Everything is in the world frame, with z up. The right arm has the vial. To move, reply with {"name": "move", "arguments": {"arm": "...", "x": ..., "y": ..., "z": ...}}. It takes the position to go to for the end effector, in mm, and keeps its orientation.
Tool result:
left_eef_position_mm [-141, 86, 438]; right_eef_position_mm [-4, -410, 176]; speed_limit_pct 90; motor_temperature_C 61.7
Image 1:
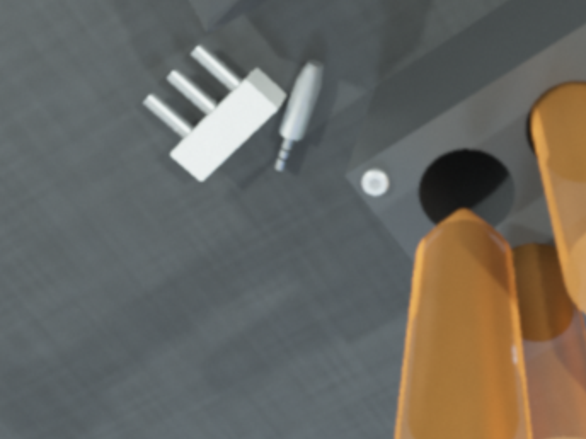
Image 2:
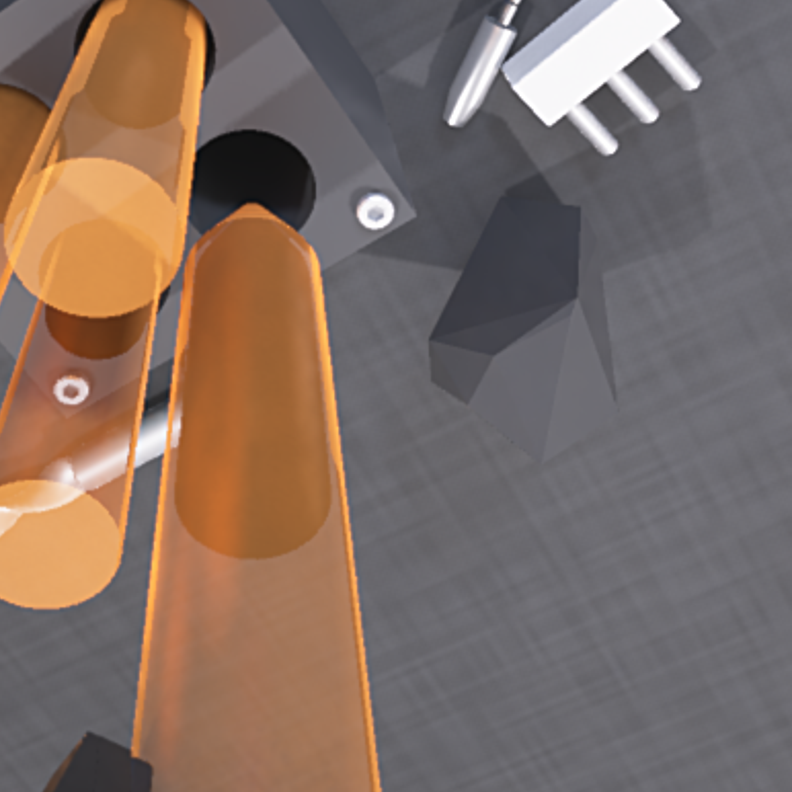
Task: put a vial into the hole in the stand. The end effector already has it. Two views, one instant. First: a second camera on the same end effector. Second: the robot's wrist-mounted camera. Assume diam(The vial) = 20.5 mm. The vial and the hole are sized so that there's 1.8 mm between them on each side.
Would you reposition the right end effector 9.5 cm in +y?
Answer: {"name": "move", "arguments": {"arm": "right", "x": -4, "y": -315, "z": 176}}
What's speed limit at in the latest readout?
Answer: 90%
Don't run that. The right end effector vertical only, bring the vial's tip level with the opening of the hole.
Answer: {"name": "move", "arguments": {"arm": "right", "x": -4, "y": -410, "z": 165}}
